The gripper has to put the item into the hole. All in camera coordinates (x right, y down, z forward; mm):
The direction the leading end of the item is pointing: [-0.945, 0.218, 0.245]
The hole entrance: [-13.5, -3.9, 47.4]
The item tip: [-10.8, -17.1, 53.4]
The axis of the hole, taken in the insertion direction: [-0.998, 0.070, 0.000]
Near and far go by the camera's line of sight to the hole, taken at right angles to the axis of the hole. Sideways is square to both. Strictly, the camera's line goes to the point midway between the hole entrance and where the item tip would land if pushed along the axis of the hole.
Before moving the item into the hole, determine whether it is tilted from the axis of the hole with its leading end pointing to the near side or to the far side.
far side
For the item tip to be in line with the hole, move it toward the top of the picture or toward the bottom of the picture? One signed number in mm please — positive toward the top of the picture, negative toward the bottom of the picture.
-11
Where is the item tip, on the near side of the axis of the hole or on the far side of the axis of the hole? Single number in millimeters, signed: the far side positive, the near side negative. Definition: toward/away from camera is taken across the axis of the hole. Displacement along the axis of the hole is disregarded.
9
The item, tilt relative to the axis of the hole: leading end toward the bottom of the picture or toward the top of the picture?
down
